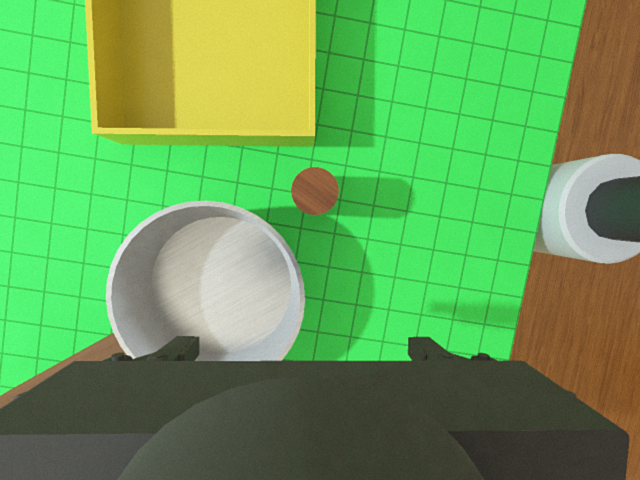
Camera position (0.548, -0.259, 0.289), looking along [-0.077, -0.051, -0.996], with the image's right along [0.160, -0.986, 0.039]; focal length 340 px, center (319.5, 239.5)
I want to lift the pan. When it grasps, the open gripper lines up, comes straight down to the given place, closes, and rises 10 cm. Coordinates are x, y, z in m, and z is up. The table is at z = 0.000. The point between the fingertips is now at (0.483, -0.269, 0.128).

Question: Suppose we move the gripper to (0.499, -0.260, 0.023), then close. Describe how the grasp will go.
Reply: It swings in the fingers, since they grip too far from its center of mass.
